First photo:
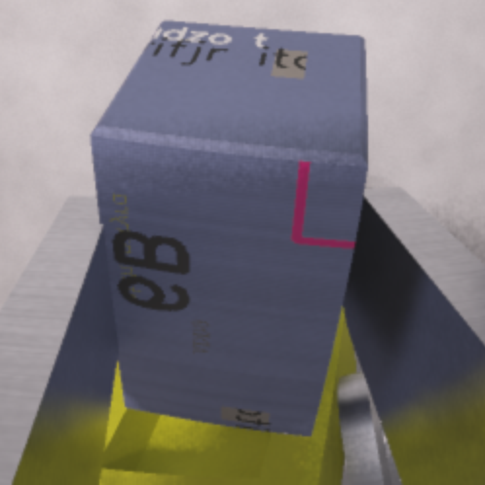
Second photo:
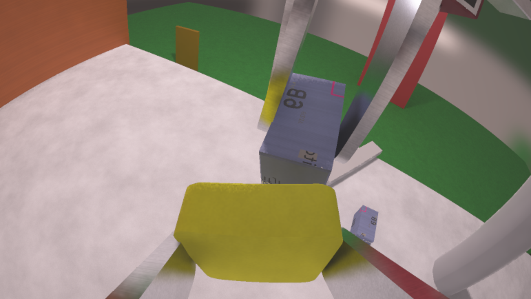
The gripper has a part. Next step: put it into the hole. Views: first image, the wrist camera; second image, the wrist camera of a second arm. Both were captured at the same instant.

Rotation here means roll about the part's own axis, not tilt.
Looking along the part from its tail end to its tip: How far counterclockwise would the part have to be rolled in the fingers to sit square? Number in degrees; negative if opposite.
13

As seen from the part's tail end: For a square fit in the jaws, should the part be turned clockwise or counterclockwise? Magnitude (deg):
13 degrees counterclockwise
